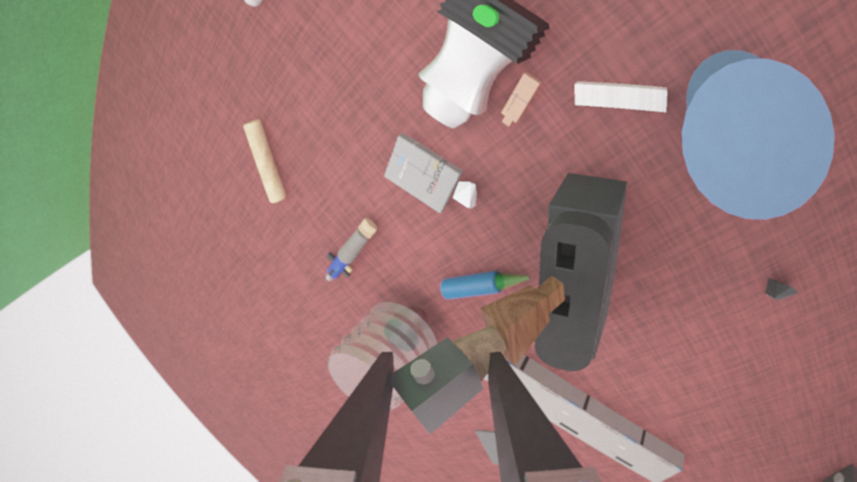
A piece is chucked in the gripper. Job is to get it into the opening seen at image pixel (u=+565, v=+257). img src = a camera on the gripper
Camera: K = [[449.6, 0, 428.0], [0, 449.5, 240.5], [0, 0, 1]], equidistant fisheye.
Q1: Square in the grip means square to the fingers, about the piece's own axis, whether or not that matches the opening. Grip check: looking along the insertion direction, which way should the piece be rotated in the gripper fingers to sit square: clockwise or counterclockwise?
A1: Clockwise
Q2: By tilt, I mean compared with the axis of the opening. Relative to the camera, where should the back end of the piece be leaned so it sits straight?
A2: Toward the camera
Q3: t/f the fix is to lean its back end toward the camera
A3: true
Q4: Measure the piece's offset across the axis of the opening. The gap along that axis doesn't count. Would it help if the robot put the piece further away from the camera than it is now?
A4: No
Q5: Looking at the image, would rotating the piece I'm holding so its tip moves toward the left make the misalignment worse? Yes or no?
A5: No
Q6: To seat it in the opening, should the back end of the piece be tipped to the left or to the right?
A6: right
